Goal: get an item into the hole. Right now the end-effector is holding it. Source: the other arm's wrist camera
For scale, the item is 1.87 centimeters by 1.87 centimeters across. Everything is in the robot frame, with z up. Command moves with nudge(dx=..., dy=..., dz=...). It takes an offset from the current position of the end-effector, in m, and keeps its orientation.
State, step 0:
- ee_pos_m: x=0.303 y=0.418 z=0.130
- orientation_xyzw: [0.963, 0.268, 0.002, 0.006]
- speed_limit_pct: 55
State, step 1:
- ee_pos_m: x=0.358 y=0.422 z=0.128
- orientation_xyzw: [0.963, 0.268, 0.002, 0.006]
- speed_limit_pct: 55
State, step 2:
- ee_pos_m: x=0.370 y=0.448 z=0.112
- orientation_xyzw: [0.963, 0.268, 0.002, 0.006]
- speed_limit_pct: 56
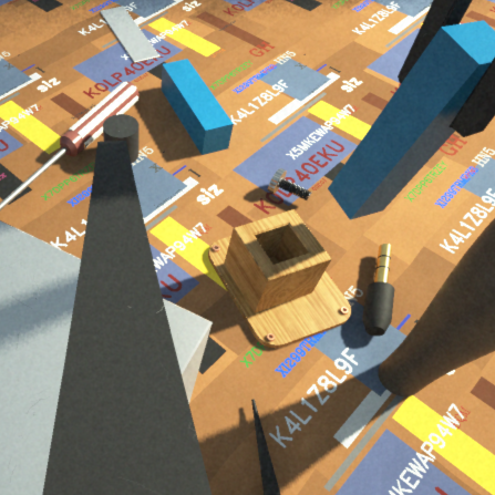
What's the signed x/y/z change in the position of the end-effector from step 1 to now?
x=0.012 y=0.026 z=-0.016

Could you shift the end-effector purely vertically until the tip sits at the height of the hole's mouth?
nudge(dx=0.000, dy=0.000, dz=-0.018)
